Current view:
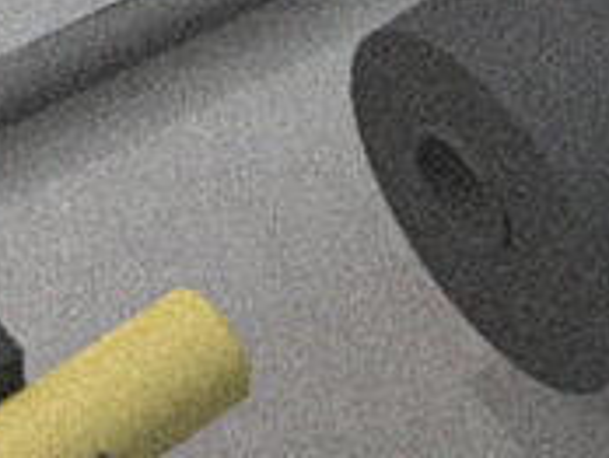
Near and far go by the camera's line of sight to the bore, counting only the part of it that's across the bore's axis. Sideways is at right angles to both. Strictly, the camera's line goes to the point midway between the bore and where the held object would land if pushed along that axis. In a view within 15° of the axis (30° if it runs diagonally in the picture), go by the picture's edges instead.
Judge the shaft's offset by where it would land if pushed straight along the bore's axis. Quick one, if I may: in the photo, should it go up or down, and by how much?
Down, 1.2 mm
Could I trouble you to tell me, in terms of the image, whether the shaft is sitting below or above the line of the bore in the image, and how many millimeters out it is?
Above, 1.2 mm
